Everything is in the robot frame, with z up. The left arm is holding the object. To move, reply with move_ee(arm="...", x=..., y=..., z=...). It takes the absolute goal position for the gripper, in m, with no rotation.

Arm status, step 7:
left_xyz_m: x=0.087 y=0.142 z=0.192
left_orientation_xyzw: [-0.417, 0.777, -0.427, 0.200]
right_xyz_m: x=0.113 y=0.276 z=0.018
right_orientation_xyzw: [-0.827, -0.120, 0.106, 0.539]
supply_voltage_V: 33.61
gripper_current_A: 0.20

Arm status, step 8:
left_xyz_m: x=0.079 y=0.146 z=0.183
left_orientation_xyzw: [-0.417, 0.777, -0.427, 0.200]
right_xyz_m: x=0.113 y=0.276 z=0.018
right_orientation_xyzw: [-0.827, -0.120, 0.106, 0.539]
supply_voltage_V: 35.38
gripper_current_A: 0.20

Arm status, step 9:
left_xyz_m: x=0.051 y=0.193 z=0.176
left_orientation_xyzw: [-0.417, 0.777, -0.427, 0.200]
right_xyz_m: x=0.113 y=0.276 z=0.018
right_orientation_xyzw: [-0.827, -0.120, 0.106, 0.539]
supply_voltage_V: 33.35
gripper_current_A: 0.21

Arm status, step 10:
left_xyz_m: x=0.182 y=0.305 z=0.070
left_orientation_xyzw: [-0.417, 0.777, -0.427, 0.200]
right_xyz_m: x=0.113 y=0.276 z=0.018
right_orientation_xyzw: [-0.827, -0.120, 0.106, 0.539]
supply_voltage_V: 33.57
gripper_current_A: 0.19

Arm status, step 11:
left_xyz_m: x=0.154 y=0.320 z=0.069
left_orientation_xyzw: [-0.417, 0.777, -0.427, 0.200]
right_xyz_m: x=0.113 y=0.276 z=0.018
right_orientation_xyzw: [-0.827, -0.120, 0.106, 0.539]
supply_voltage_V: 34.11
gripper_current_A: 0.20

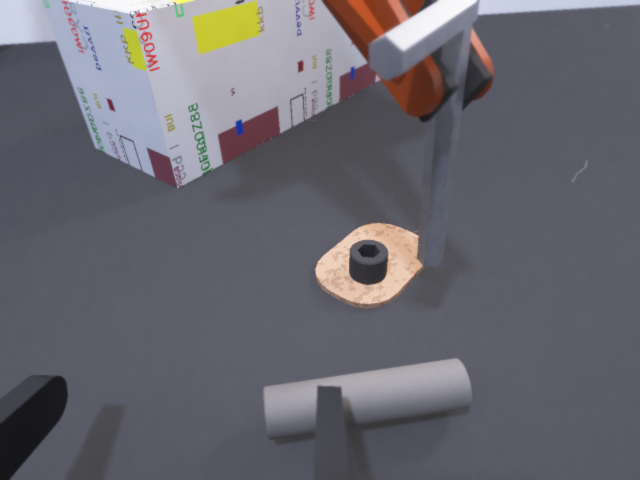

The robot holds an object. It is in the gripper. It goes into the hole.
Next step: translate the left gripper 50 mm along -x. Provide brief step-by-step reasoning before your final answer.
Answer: Now at x=0.154 y=0.320 z=0.069
Move by x=-0.050 y=0.000 z=0.000
x: 0.154 - 0.050 = 0.104
y: 0.320 + 0.000 = 0.320
z: 0.069 + 0.000 = 0.069
Answer: move_ee(arm="left", x=0.104, y=0.320, z=0.069)
